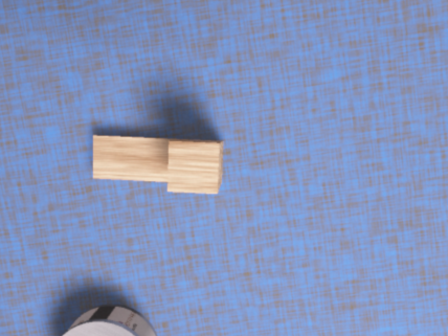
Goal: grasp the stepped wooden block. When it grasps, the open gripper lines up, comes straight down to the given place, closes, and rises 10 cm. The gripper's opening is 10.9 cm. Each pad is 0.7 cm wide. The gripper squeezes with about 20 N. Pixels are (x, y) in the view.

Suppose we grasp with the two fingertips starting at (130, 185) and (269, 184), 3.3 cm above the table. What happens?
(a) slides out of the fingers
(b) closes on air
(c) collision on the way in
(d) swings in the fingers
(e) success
e
